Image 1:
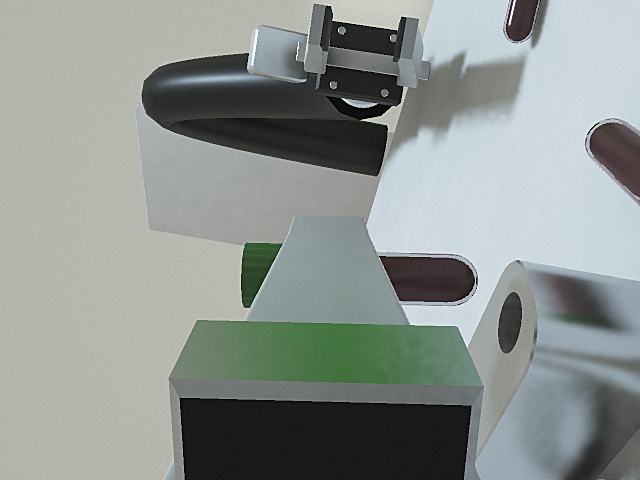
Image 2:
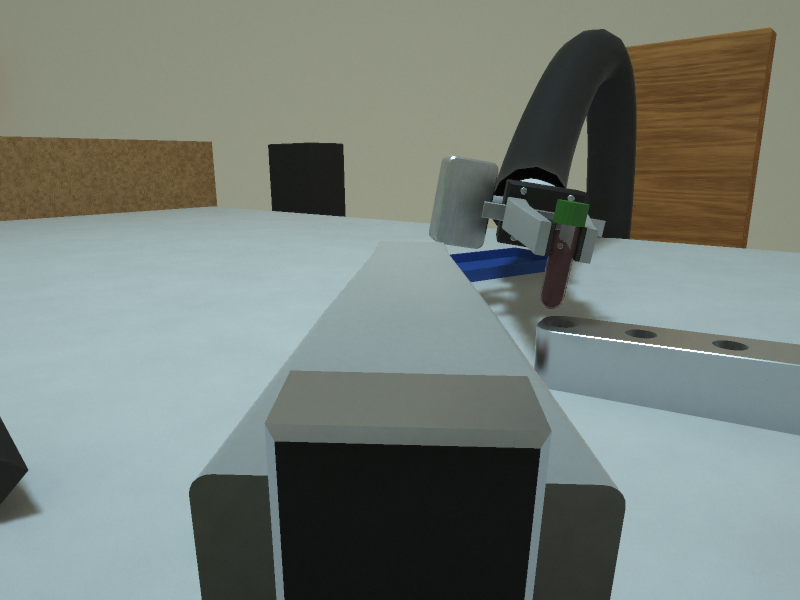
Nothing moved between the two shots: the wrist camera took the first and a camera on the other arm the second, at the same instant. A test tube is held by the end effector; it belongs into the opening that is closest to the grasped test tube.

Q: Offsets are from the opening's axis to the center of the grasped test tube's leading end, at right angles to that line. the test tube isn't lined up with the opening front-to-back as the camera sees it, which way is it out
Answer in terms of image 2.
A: forward, toward the camera
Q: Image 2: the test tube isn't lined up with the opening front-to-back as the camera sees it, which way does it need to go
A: back, away from the camera
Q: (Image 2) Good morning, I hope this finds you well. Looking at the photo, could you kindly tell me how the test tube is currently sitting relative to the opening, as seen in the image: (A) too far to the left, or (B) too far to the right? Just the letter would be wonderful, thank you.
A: A
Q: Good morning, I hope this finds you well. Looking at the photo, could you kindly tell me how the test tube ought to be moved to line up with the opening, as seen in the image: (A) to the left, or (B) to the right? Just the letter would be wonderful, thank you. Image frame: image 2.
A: B
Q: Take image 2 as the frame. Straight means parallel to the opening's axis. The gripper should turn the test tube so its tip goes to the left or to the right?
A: So the tip goes to the right.
